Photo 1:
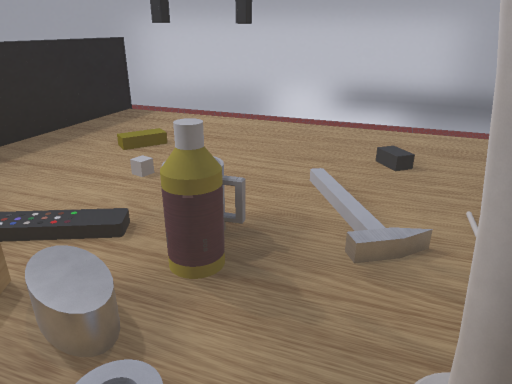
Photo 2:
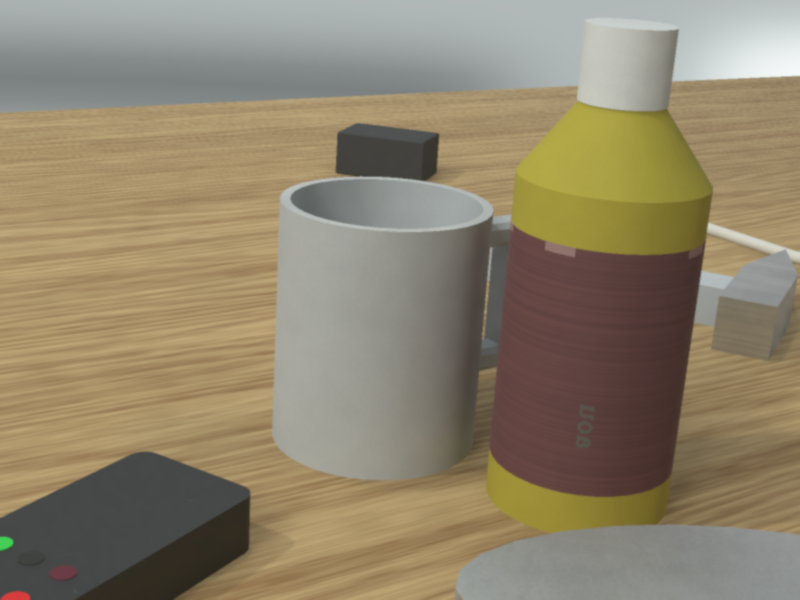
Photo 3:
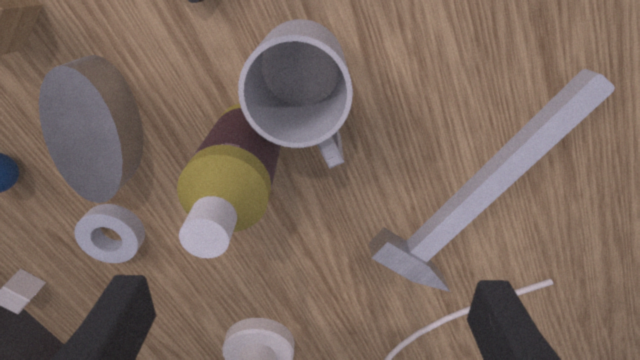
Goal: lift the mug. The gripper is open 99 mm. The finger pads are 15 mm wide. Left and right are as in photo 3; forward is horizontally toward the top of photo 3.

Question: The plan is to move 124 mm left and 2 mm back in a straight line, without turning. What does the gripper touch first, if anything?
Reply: Nothing
